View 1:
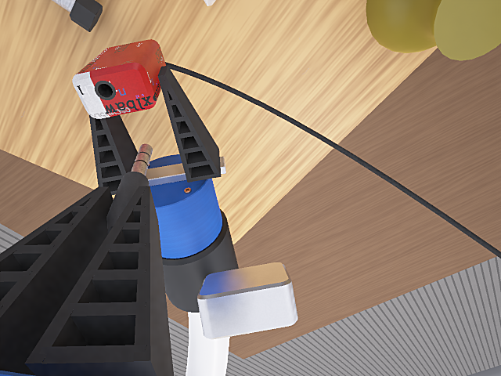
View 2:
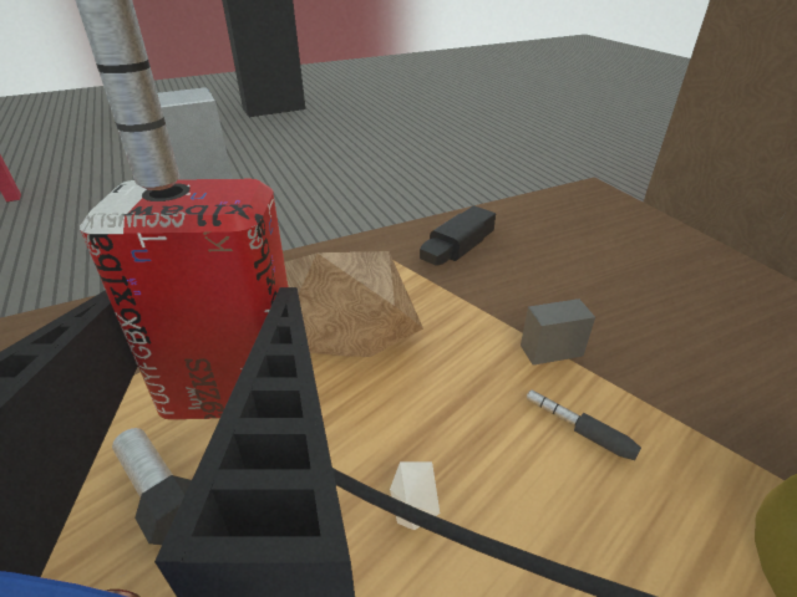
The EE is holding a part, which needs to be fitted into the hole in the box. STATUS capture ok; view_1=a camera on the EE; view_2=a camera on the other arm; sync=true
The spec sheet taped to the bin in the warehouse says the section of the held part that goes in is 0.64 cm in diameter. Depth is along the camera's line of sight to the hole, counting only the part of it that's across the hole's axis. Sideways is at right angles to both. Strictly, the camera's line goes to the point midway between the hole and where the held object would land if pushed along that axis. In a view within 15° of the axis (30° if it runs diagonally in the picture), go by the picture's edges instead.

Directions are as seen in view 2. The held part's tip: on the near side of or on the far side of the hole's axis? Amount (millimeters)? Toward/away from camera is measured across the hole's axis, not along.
Near side, 30.7 mm
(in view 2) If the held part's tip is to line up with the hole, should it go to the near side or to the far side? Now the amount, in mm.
Far side, 30.7 mm
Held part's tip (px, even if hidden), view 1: (146, 148)
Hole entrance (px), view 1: (105, 90)
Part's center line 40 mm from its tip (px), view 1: (130, 196)
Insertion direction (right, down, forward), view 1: [-0.11, -0.59, 0.80]
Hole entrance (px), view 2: (166, 192)
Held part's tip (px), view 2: (159, 184)
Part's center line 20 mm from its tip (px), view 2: (116, 39)
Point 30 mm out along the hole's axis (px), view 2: (120, 35)
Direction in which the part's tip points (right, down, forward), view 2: [0.00, 0.81, 0.58]
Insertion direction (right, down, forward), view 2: [0.00, 0.81, 0.58]
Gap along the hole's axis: 13.2 mm
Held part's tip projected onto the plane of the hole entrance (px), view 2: (181, 258)
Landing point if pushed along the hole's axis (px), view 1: (150, 136)
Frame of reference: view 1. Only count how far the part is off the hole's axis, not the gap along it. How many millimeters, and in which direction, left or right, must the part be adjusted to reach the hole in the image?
28.6 mm, left
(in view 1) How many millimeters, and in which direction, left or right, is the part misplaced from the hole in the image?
28.6 mm, right
